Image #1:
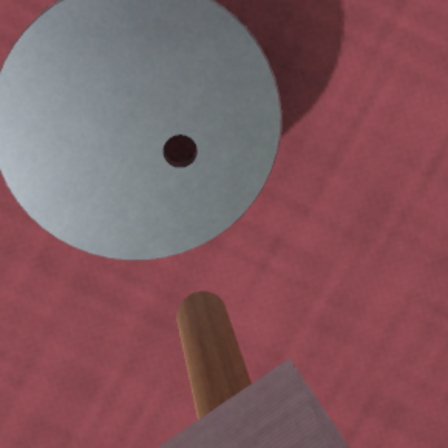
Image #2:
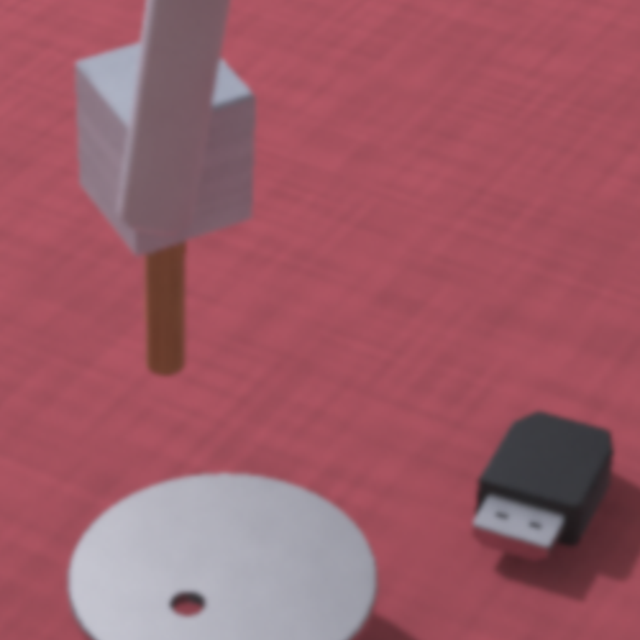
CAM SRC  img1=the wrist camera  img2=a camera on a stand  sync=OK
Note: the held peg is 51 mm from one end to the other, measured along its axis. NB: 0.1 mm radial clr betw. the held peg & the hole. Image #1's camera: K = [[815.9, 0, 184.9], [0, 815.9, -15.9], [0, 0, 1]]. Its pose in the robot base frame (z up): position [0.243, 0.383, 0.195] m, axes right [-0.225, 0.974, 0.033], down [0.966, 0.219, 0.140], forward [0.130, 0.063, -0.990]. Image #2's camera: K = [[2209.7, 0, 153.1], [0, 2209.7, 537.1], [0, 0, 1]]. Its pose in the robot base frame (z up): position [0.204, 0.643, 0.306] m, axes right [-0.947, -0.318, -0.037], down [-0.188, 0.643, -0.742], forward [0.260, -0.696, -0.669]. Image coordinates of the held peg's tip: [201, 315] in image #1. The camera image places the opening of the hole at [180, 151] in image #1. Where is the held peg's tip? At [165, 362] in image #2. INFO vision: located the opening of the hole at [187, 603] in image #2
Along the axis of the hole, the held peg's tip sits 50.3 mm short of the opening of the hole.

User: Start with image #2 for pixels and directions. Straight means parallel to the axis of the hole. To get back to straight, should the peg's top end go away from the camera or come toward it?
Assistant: Away

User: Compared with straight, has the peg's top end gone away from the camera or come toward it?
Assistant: Toward

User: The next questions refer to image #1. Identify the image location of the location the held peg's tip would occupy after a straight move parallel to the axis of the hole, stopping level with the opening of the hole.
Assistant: [186, 161]

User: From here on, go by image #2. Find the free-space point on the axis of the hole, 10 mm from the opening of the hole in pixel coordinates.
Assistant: [186, 558]

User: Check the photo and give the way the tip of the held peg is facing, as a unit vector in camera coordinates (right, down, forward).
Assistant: [0.01, 0.68, 0.73]

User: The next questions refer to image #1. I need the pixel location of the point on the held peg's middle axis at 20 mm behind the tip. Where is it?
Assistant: [231, 424]

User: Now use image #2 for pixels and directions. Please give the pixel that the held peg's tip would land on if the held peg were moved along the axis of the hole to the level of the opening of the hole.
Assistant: [175, 608]

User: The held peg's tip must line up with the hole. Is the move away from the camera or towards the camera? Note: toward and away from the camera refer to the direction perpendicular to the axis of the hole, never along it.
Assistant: Away

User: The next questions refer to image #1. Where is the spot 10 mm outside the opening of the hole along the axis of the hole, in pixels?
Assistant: [181, 172]

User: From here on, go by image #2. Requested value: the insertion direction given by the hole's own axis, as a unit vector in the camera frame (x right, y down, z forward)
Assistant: [0.04, 0.74, 0.67]

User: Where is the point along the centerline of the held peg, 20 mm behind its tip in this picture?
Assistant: [165, 258]
